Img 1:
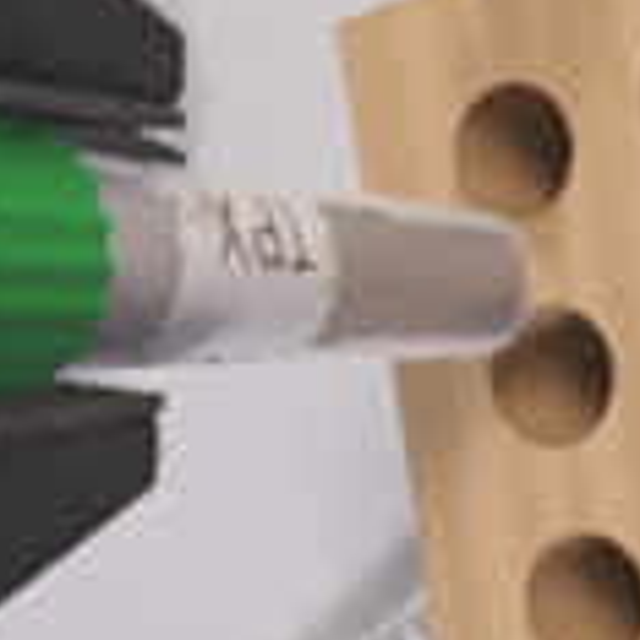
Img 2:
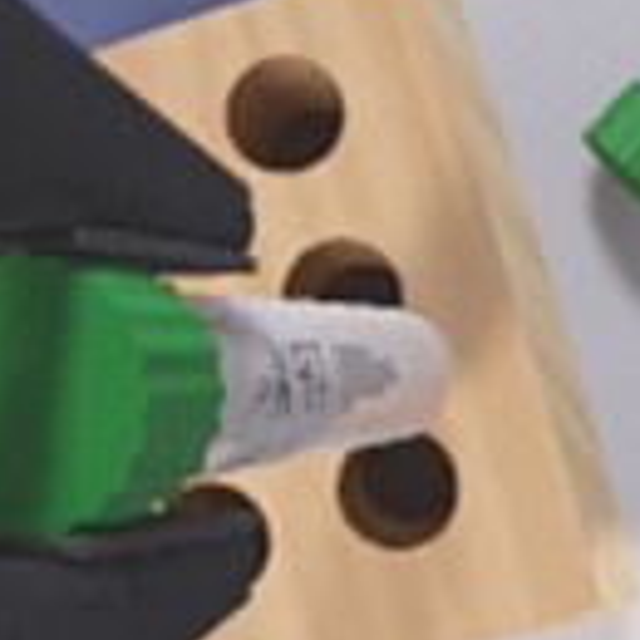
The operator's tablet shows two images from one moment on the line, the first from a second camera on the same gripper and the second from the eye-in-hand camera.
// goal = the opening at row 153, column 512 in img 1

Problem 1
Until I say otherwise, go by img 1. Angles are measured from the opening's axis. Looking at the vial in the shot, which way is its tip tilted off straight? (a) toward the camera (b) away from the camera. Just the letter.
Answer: b
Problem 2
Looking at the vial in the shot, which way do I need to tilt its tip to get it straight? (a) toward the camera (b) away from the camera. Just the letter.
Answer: a
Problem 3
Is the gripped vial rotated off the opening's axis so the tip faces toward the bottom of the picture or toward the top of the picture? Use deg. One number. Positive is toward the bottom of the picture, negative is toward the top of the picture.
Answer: 1
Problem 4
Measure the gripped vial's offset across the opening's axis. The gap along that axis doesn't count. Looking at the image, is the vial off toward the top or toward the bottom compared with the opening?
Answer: It's off toward the bottom of the image.
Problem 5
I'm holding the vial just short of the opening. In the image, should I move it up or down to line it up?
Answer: up
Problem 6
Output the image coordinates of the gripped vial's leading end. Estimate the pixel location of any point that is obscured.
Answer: (474, 283)
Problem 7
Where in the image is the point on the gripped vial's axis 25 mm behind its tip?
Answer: (370, 277)
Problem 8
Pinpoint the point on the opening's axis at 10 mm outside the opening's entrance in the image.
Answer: (459, 146)
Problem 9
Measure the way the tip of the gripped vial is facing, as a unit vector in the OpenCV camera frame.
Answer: [0.58, 0.03, 0.81]
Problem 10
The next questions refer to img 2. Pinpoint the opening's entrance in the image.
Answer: (397, 488)
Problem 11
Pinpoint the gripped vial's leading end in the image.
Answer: (393, 374)
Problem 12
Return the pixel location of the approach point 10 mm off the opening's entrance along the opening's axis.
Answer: (393, 493)
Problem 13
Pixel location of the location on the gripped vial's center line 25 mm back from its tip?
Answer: (332, 377)
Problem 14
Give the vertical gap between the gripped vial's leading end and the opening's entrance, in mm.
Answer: 6 mm
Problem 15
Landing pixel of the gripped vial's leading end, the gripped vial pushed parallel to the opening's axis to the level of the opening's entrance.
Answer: (395, 374)
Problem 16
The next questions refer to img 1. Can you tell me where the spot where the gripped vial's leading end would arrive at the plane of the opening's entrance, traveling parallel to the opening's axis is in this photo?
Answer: (505, 283)
